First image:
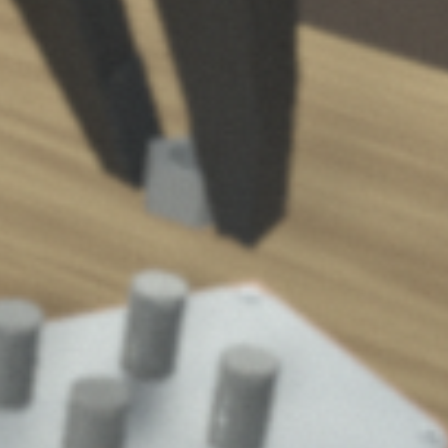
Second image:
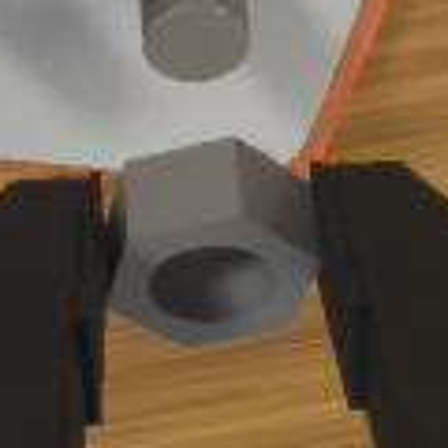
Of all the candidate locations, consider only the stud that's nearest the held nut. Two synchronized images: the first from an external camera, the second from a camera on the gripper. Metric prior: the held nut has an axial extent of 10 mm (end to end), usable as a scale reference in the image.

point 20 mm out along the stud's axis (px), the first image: [173, 196]
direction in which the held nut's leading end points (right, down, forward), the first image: [-0.09, 0.89, 0.45]
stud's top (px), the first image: [160, 285]
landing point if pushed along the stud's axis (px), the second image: [197, 88]

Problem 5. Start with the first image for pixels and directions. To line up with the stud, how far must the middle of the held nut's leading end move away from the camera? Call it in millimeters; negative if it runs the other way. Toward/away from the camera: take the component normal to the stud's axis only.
-5

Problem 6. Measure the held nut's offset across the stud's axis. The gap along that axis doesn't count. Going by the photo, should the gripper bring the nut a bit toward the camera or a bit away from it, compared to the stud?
A bit toward the camera, 5 mm.
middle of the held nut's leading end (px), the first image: [193, 204]
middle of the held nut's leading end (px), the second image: [206, 204]
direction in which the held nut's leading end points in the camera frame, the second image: [-0.07, -0.79, 0.61]
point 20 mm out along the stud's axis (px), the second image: [207, 191]
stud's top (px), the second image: [196, 47]
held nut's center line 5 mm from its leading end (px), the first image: [196, 181]
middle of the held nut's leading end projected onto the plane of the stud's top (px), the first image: [181, 276]
